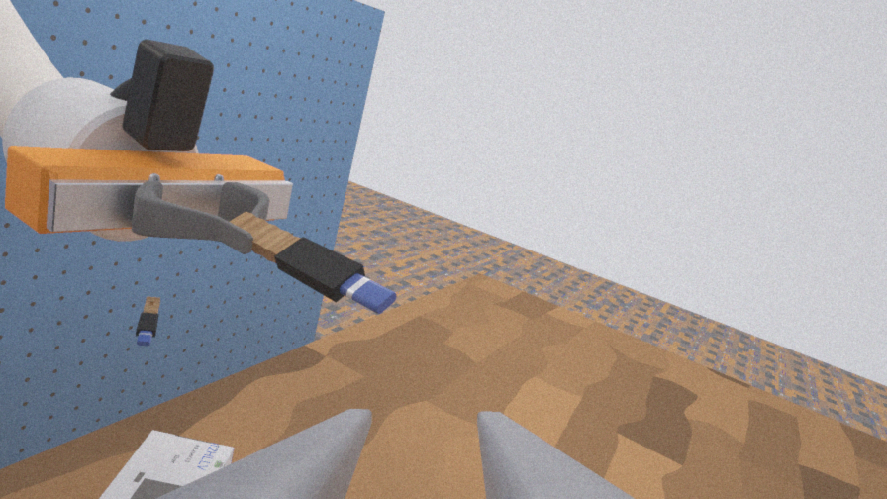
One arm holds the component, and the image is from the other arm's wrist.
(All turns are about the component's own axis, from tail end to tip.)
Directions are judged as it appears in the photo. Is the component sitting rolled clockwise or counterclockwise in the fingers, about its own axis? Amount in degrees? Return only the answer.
Counterclockwise, 29°
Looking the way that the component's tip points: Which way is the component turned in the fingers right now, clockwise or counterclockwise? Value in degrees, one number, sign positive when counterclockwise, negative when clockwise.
-29
